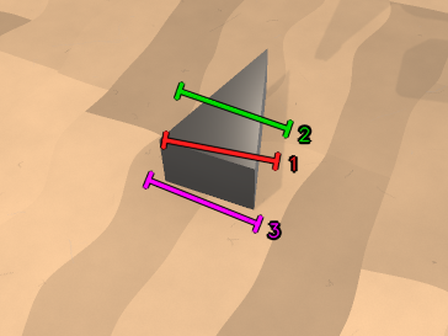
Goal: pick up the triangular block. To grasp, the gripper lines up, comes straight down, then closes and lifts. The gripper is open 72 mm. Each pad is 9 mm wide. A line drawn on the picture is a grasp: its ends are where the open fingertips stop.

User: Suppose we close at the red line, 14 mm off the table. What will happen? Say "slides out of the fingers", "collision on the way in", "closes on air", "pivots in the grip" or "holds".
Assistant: holds
